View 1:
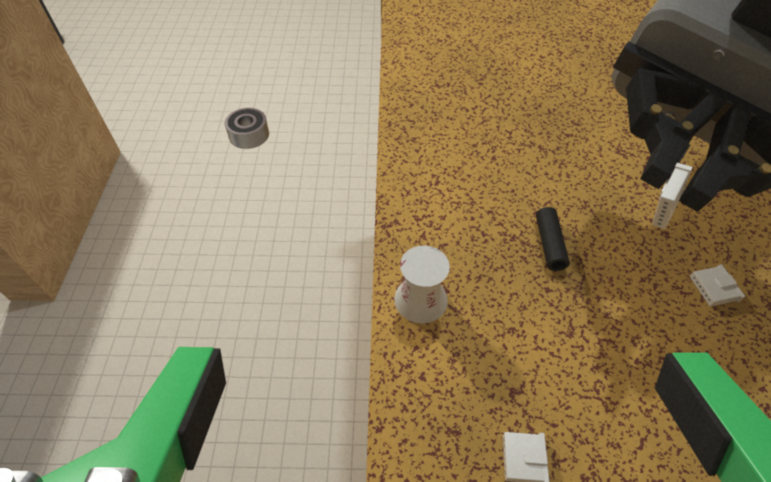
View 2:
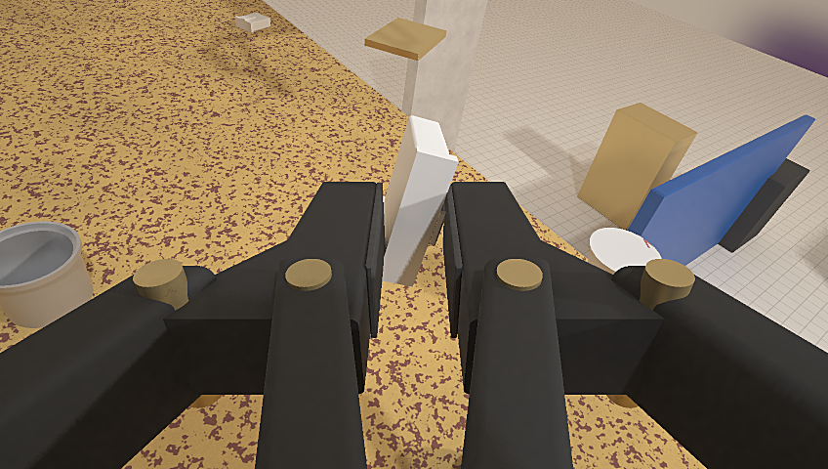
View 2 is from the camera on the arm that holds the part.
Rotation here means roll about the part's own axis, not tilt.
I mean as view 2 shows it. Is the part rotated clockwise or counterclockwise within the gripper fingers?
clockwise
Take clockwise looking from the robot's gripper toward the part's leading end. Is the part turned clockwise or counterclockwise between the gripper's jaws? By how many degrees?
17° clockwise
